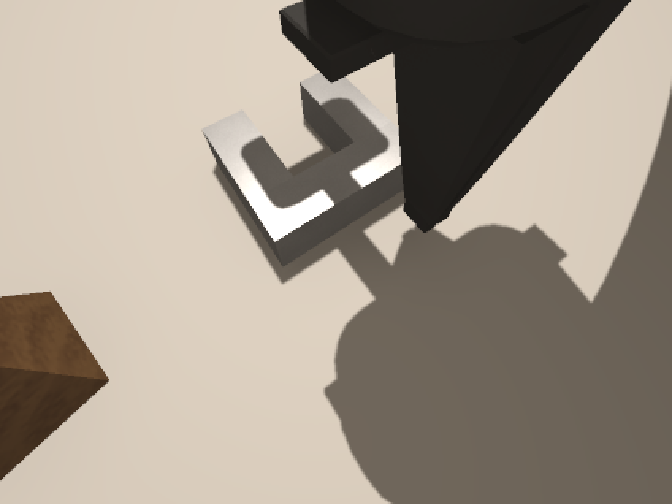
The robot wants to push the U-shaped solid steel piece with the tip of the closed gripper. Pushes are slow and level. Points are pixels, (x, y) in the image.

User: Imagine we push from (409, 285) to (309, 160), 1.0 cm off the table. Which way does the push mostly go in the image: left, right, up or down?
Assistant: up

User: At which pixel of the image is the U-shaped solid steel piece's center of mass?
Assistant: (315, 163)

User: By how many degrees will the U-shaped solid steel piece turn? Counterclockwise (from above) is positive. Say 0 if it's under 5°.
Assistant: 0
